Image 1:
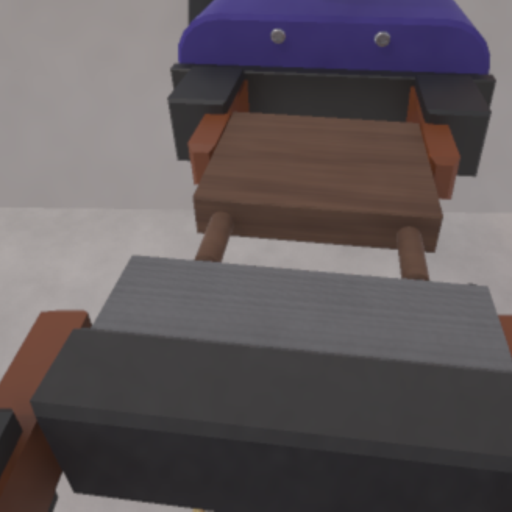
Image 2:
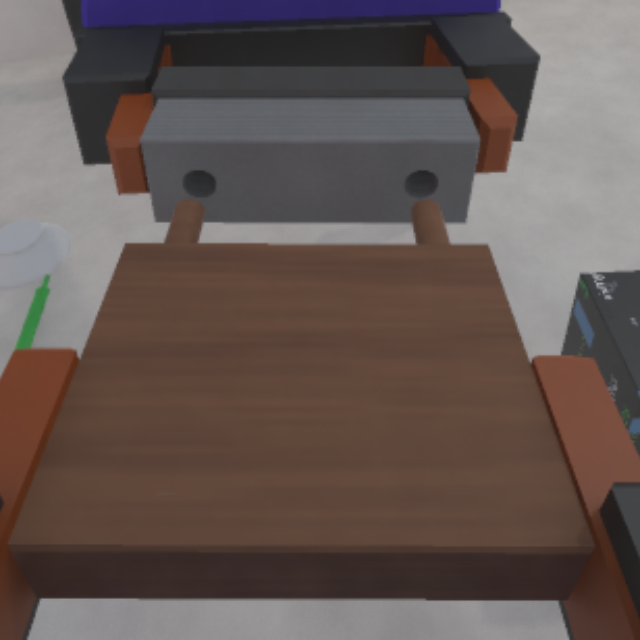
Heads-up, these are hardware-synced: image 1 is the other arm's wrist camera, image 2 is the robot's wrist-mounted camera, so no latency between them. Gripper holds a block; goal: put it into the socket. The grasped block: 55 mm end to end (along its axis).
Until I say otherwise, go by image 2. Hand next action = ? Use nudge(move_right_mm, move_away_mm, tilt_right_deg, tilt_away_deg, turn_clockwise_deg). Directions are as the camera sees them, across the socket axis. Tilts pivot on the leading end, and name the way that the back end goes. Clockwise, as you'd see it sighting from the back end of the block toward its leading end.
nudge(0.4, -0.1, 0, 0, 0)
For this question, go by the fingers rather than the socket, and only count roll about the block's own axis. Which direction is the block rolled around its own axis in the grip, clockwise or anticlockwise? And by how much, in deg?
1.1° anticlockwise
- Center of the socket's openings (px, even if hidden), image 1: (303, 306)
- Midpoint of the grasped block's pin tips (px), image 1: (309, 276)
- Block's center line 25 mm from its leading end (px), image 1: (317, 195)
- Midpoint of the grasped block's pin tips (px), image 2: (307, 209)
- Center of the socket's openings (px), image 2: (310, 184)
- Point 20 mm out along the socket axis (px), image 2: (309, 262)
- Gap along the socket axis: 7.0 mm
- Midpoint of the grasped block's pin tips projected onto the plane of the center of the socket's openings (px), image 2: (308, 184)
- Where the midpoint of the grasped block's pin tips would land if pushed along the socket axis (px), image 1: (306, 307)
